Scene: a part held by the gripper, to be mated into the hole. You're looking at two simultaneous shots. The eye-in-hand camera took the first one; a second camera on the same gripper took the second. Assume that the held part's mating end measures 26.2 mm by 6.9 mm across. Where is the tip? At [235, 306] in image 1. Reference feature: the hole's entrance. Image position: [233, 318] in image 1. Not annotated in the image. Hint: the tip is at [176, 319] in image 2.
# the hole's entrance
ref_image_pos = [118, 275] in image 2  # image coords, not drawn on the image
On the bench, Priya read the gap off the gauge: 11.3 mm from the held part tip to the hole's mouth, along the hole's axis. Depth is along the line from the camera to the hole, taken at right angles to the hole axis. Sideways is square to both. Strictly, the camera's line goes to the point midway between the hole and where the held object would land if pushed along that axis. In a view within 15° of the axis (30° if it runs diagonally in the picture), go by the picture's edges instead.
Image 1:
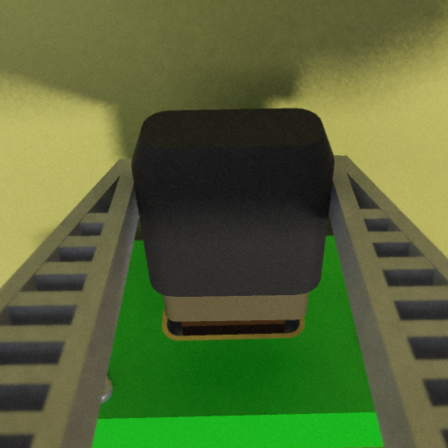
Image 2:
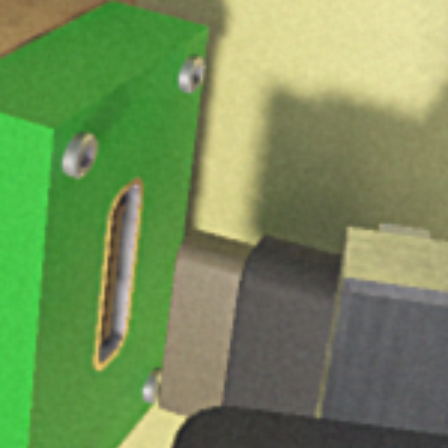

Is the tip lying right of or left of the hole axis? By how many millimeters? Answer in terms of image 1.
Right, 0.6 mm
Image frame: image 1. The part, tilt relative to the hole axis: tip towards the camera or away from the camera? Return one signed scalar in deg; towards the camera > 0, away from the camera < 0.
3
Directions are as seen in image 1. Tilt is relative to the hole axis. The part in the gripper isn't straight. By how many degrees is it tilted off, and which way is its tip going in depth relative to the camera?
3°, tip toward the camera
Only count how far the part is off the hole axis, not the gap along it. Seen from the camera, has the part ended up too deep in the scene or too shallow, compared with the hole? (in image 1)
Too shallow
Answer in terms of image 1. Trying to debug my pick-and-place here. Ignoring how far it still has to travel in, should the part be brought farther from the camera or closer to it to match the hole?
Farther
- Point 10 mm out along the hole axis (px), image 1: [232, 290]
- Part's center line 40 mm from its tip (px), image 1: [232, 140]
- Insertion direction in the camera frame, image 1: [0.02, 0.69, 0.73]
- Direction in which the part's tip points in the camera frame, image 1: [0.02, 0.73, 0.68]
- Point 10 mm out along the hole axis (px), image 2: [183, 296]
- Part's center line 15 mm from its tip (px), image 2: [281, 350]
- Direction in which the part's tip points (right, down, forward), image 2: [-0.96, -0.22, 0.18]
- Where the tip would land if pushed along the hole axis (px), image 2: [101, 294]
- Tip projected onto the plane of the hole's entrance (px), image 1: [236, 337]
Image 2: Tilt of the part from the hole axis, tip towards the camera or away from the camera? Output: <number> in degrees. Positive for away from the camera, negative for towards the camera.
-3
